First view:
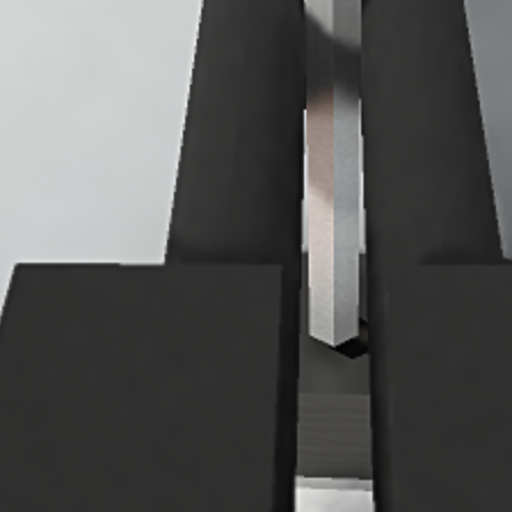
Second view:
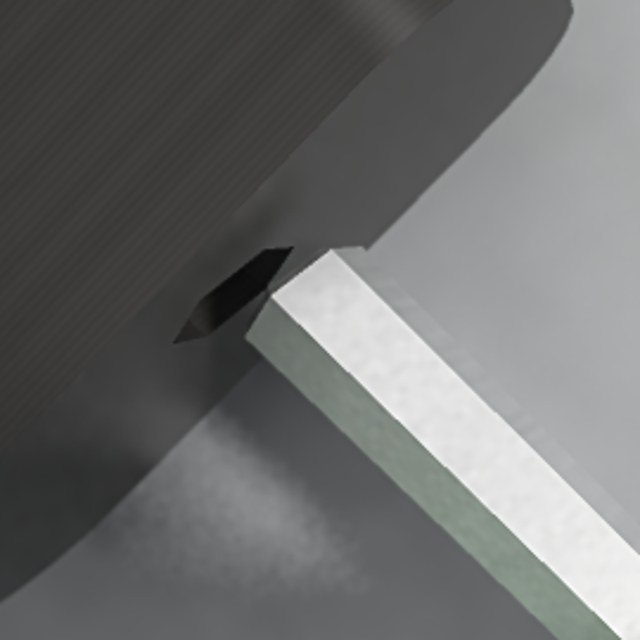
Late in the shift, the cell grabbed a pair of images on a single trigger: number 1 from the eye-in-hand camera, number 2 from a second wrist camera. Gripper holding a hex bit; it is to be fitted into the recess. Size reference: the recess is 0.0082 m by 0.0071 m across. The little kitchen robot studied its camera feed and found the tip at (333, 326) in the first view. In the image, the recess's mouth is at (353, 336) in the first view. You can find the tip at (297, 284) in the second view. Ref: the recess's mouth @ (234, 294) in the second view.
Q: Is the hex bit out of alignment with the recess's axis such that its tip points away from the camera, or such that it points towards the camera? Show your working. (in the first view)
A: If it were straight, the hex bit would be seen about 43° from end-on
It's seen about 41° from end-on
Its rear end leans 43 - 41 = 2° towards the camera, so its tip points away from the camera
So: away
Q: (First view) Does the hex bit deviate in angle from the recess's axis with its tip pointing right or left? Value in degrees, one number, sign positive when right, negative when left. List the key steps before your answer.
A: Tip at (333, 326)
50 mm back along its center line: (333, 43)
If it were straight, that would be at (327, 33)
The difference has a component of 5.7 px right
At about 8.09 px/mm, that's 5.7 / 8.09 = 0.7 mm
Its rear end leans asin(0.7 / 50) = 1° that way, so its tip points left
So: -1
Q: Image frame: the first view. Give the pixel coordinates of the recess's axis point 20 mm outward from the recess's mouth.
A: (351, 229)
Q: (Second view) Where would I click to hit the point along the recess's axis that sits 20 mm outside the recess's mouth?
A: (519, 555)
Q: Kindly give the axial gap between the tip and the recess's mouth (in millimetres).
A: 1.8
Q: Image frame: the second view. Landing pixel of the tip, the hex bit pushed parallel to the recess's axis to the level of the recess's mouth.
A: (270, 258)
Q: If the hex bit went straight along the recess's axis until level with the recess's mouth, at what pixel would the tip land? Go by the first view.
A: (334, 335)
